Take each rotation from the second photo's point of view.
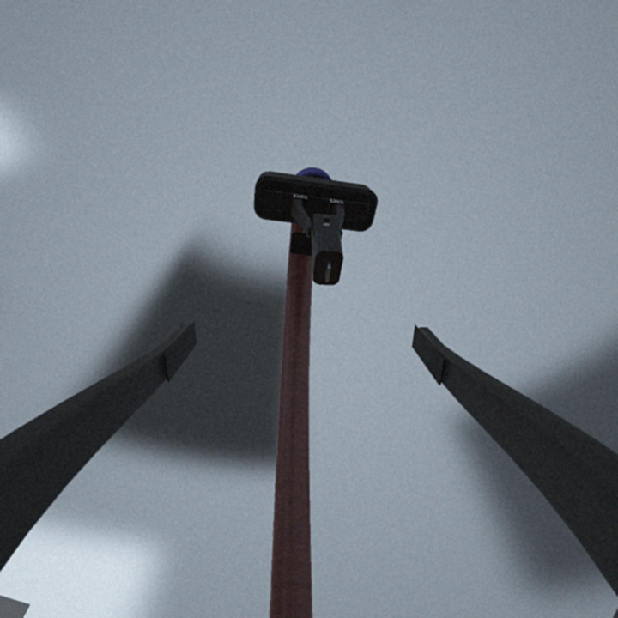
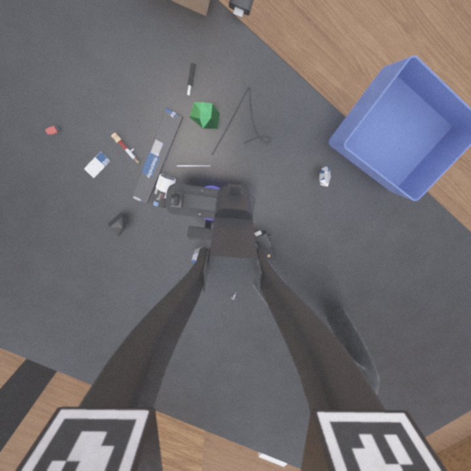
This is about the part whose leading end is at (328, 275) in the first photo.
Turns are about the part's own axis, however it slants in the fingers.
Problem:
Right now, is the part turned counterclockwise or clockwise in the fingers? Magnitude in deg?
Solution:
Clockwise, 4°
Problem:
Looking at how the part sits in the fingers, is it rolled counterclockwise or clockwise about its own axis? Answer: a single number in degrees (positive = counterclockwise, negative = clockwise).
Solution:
-4
